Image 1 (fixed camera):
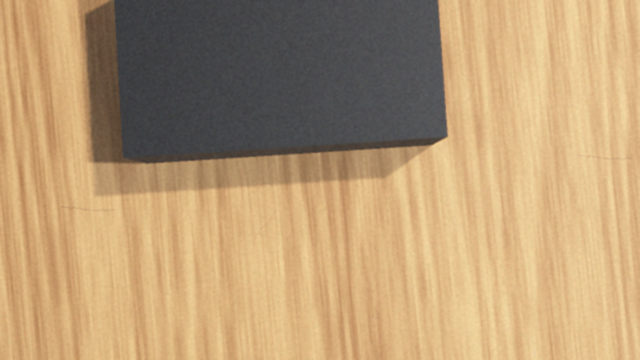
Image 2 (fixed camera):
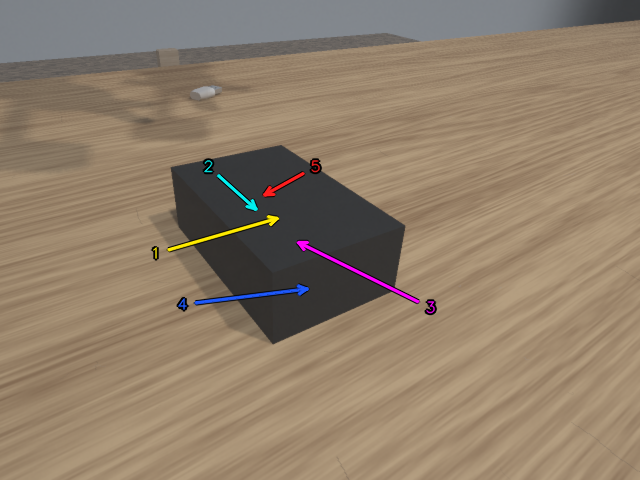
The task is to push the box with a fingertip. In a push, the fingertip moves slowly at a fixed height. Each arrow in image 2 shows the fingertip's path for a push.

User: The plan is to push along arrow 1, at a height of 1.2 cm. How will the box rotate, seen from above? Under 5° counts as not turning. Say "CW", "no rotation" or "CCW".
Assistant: CW
